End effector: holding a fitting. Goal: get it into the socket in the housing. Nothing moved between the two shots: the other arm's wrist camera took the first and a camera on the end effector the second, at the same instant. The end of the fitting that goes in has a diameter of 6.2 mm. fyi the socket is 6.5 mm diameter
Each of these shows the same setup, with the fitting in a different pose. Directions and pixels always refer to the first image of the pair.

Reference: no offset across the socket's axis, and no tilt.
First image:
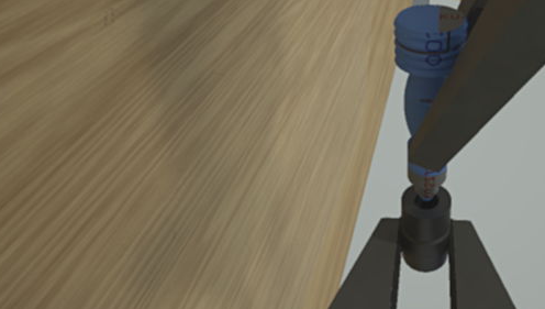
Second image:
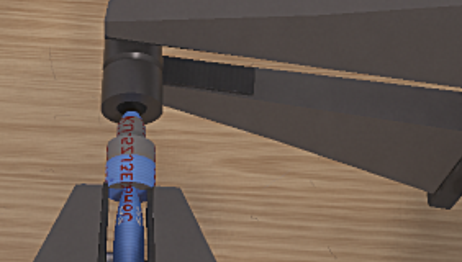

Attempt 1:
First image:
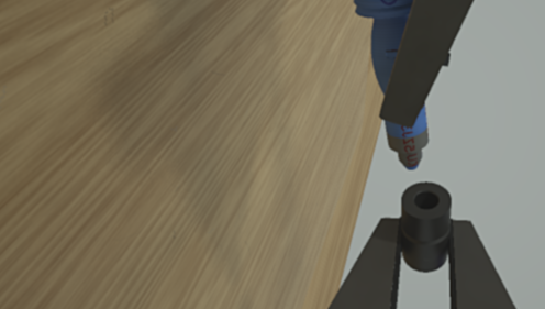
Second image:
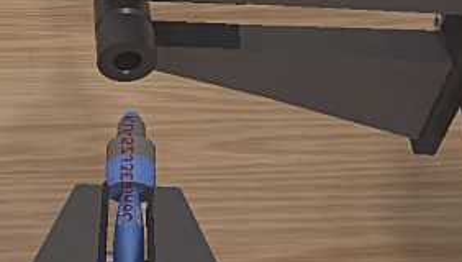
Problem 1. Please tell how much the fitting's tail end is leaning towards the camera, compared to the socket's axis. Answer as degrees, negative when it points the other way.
-6

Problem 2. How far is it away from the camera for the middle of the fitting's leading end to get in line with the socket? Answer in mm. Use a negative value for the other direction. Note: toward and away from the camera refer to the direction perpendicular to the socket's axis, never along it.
-0.1
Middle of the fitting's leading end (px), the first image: (411, 166)

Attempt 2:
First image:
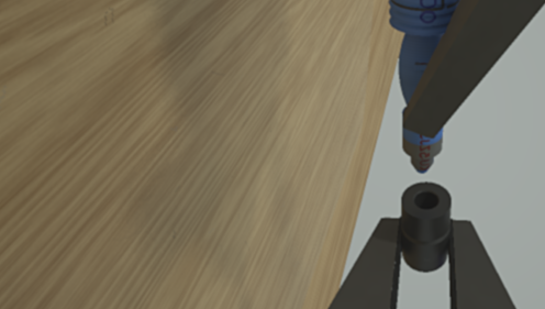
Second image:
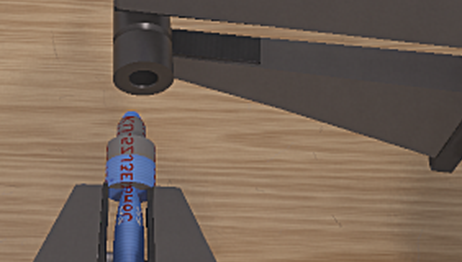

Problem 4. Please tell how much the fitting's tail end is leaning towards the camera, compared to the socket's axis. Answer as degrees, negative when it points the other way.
-2

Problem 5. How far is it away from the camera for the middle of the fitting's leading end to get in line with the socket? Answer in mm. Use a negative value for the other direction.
-2.7
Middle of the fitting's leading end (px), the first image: (421, 169)

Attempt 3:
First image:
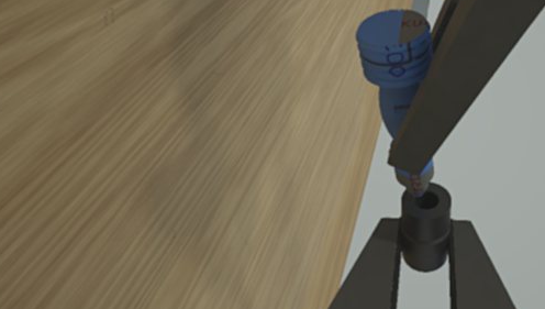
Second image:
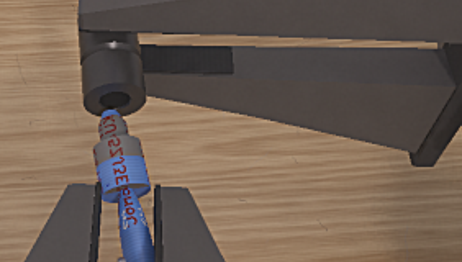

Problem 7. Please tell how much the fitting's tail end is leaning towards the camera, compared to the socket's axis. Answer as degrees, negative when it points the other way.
+5

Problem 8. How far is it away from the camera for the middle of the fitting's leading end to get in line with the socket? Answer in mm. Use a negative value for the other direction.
-1.4
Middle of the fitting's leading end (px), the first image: (417, 192)

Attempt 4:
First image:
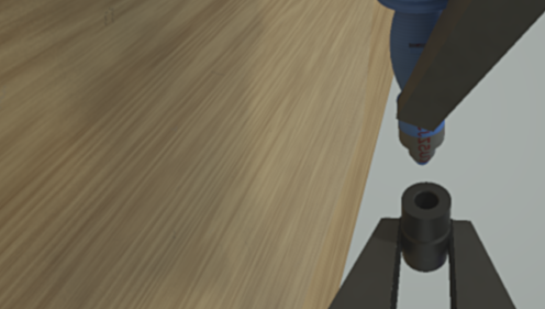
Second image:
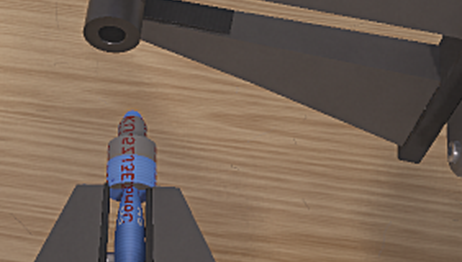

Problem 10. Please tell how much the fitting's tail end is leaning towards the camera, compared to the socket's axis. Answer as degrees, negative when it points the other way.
+4

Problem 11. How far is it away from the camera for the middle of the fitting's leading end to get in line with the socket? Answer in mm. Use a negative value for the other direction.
+7.0
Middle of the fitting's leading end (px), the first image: (422, 160)
